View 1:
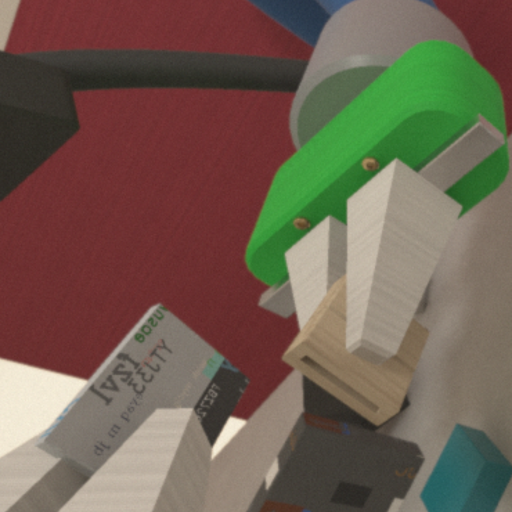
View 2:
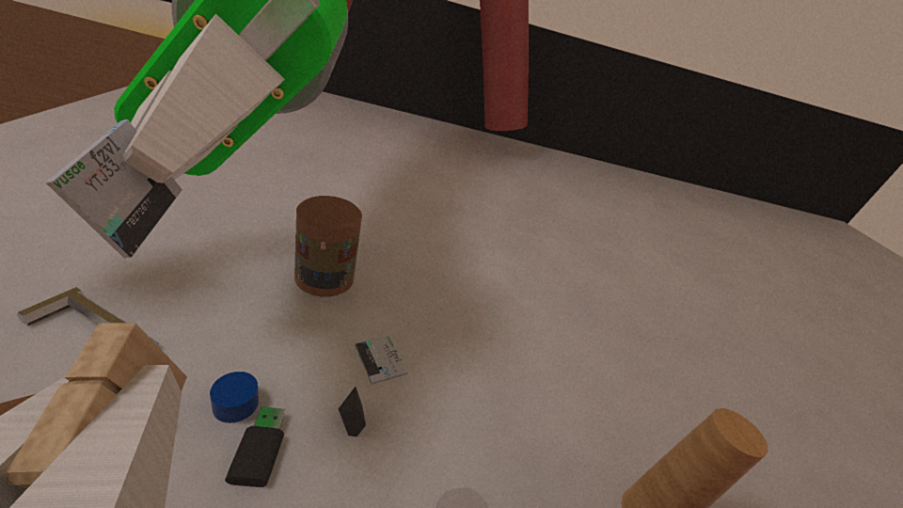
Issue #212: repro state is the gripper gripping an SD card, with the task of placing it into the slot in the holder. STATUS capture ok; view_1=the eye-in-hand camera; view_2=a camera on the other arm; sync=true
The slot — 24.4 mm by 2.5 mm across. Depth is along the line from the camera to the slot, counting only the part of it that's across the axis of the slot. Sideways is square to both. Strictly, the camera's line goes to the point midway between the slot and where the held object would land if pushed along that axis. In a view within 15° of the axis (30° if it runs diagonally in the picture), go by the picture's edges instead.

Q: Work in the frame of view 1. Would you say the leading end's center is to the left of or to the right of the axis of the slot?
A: Left
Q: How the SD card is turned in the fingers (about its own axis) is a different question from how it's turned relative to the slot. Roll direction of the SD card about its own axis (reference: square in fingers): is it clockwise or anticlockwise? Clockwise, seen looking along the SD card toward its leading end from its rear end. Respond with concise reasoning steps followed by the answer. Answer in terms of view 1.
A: Across its leading end, its midline runs from (156, 305) to (246, 380)
Square in the fingers, that would run from (183, 299) to (222, 386)
So it's rolled about 26° anticlockwise
Answer: Anticlockwise
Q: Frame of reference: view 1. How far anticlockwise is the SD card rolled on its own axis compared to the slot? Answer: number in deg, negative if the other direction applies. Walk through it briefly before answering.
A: Across its leading end, its midline runs from (156, 305) to (246, 380)
Matched to the slot, that would run from (145, 312) to (257, 374)
So it's rolled about 14° clockwise
Answer: -14
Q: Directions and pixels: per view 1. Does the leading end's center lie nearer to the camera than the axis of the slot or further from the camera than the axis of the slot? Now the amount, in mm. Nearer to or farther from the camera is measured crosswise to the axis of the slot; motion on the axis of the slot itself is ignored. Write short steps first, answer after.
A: View 1: leading end at (204, 345), slot at (342, 385)
View 2: leading end at (91, 223), slot at (147, 353)
Let g be the gap along the axis, d the offset away from view 1's camera, and s the offset to the right in view 1
s ≈ -29.5 mm
In view 1 it looks 2.2 mm out along the axis: 0.74 g + 0.67 d + 0.08 s = 2.2
In view 2 it looks -22.8 mm across the axis (right is positive): 0.93 d + 0.36 s = -22.8
Solving: g = 18.0 mm, d = -13.1 mm
Answer: Nearer, 13.1 mm
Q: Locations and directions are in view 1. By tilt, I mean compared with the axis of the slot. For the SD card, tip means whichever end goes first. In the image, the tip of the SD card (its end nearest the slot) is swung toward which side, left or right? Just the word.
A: left
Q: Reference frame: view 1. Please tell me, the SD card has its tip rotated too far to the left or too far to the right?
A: Too far to the left.
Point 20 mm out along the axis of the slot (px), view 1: (309, 448)
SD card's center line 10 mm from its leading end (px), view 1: (178, 381)
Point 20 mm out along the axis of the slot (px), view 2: (177, 293)
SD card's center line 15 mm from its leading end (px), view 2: (124, 188)
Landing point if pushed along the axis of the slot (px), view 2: (45, 282)
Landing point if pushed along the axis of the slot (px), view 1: (249, 294)
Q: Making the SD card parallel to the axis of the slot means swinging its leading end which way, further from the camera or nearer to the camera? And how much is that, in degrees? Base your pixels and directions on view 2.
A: Further, 5 degrees
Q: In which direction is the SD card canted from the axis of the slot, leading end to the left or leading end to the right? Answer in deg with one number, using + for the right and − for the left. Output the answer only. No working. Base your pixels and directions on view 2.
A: -3
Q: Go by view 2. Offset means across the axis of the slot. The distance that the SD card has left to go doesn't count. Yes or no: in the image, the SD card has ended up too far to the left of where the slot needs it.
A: Yes
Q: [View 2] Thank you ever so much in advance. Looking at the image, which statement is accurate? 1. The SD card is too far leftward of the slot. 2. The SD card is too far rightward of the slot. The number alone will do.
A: 1
